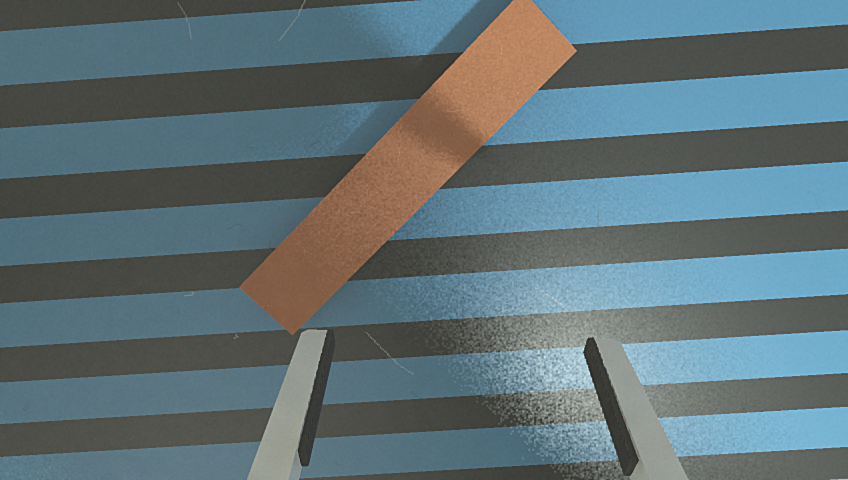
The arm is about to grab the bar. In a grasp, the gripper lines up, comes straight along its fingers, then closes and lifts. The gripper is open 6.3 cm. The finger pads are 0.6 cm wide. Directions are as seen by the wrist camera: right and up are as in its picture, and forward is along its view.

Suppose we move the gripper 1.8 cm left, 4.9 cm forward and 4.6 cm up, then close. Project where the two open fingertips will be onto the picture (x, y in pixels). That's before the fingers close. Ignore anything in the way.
[310, 180] and [487, 185]

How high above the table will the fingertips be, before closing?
1.5 cm

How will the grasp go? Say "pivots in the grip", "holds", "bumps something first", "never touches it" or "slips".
never touches it

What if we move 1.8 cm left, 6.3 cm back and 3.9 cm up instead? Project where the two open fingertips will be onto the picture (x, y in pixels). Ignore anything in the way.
[84, 117] and [609, 133]

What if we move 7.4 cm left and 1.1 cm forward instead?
[73, 328] and [303, 335]
